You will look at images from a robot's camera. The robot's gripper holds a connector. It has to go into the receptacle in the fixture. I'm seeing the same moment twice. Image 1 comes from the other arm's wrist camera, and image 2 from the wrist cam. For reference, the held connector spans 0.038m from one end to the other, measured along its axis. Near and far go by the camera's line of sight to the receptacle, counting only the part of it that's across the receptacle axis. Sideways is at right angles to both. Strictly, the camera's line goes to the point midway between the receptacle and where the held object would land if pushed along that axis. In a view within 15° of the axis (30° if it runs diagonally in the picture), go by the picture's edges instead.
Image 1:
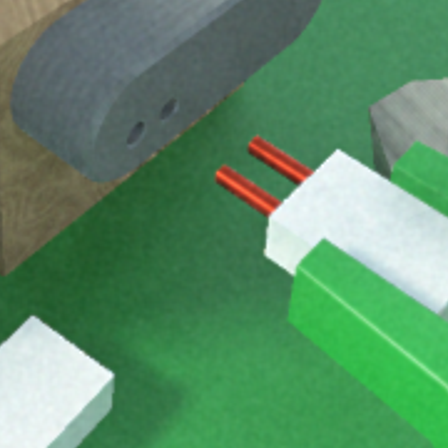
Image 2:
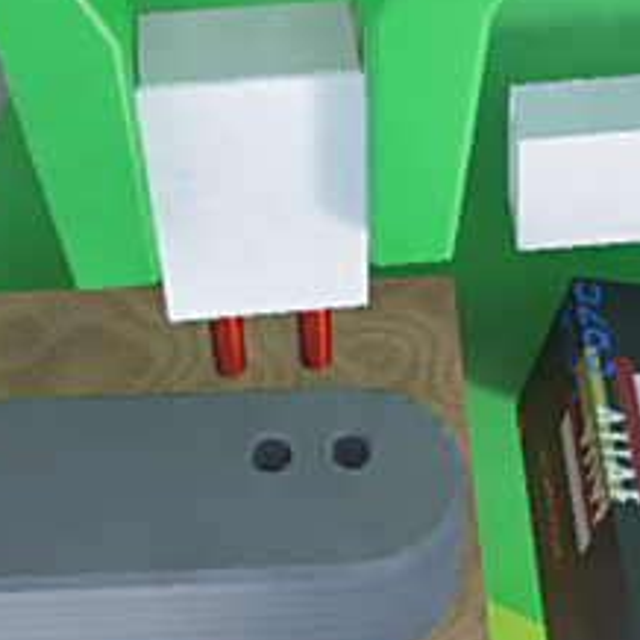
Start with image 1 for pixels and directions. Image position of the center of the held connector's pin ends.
[237, 159]

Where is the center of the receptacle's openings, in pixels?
[153, 121]

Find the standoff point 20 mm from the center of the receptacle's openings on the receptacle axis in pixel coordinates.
[254, 189]

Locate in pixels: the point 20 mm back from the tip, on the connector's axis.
[346, 231]

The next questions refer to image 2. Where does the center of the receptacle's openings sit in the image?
[310, 450]

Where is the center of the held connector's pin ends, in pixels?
[273, 361]

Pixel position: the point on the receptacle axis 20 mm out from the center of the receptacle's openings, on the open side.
[303, 321]

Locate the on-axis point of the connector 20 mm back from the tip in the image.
[260, 211]

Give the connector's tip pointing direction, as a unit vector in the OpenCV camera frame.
[0.01, 0.68, 0.73]

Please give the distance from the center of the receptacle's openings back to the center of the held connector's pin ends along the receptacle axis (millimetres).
14

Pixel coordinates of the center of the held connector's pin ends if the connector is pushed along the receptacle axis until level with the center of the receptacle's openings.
[280, 452]

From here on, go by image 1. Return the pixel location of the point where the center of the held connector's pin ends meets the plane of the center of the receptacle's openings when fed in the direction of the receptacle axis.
[166, 112]

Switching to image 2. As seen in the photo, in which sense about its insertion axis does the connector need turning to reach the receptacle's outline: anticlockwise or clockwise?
clockwise
